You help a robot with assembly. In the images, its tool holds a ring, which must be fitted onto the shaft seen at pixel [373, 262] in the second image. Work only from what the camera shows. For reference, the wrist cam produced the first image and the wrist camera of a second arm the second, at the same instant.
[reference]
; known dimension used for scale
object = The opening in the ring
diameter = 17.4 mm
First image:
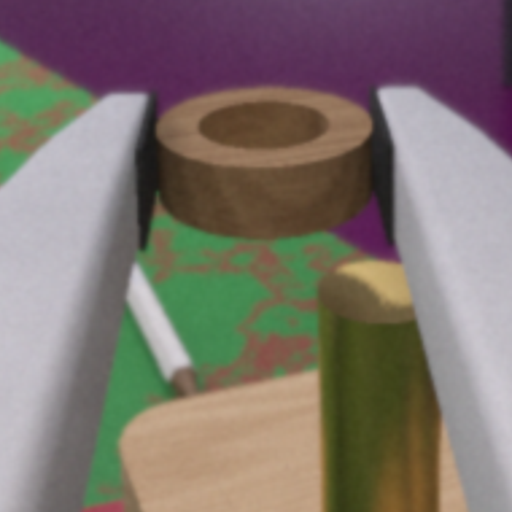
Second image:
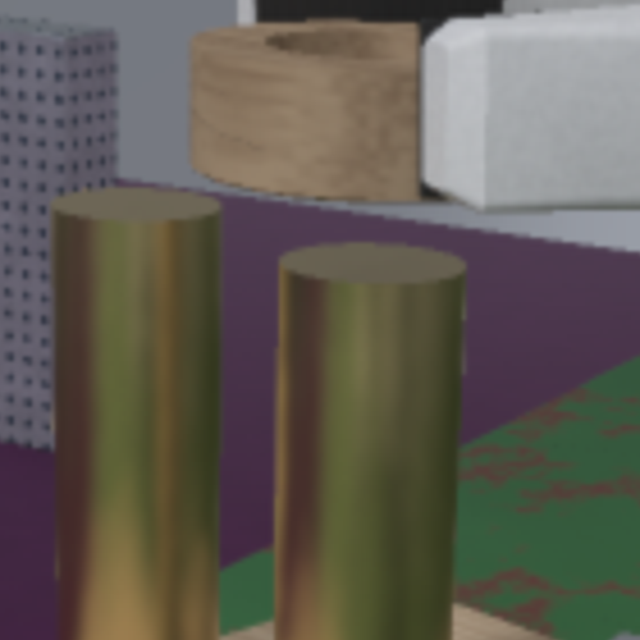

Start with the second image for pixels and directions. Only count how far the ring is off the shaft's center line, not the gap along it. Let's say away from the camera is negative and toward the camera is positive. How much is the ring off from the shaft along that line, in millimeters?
+16.0 mm
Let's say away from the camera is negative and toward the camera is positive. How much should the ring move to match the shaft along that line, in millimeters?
-16.0 mm
